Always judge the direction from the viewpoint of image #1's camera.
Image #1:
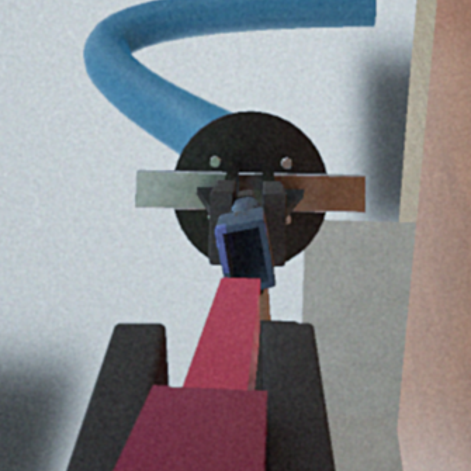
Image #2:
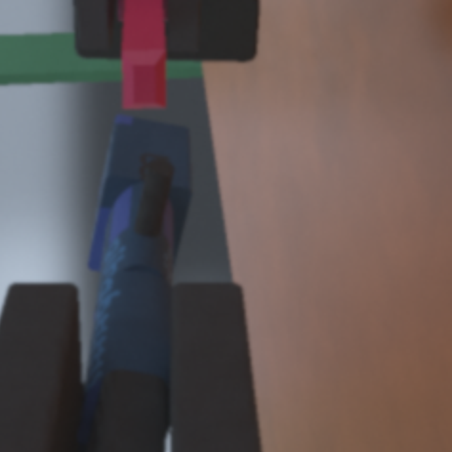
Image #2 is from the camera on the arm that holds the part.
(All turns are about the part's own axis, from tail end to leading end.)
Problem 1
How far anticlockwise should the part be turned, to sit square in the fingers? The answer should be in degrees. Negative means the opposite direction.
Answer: -12

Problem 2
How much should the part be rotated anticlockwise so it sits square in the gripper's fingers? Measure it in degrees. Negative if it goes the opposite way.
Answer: -12
